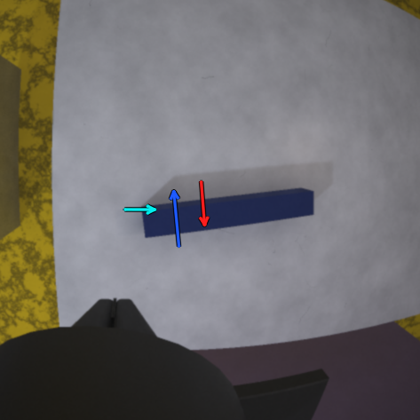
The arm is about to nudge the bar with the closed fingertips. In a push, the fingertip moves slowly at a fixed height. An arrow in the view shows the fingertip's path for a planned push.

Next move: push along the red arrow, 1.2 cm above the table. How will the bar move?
It slides, and turns counterclockwise by about 20° (seen from above).
